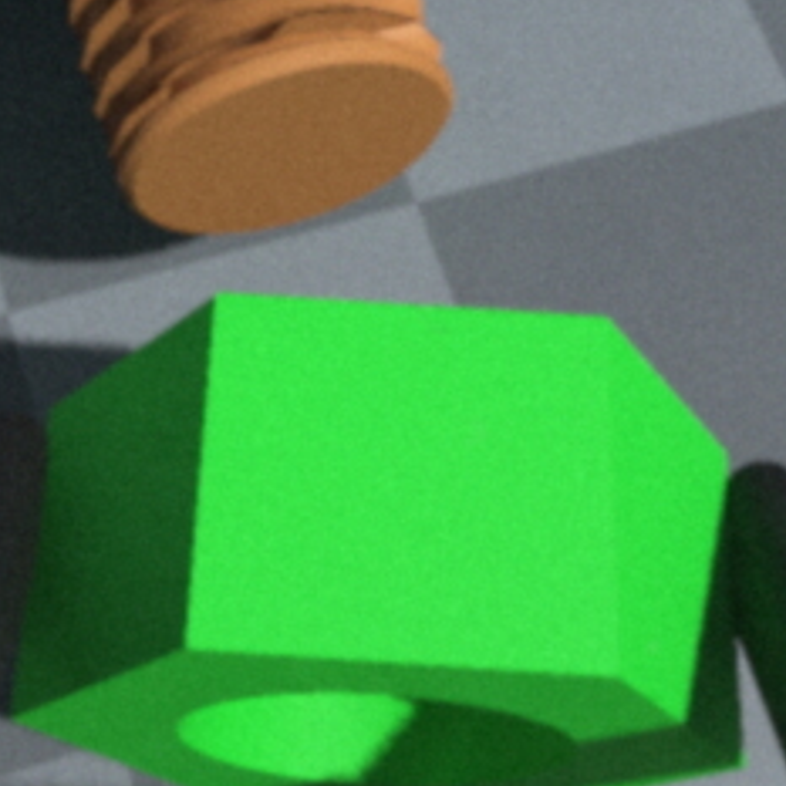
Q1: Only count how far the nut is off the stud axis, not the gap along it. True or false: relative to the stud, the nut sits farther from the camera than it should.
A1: True
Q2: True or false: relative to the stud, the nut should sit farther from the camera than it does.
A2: False
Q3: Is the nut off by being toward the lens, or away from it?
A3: Away from the lens, 7.0 mm.
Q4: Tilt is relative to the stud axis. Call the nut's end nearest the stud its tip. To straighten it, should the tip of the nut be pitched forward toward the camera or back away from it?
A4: The tip should be pitched forward toward the camera.
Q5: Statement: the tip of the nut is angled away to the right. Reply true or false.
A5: true
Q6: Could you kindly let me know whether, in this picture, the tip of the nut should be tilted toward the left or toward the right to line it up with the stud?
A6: The tip should be tilted toward the left.
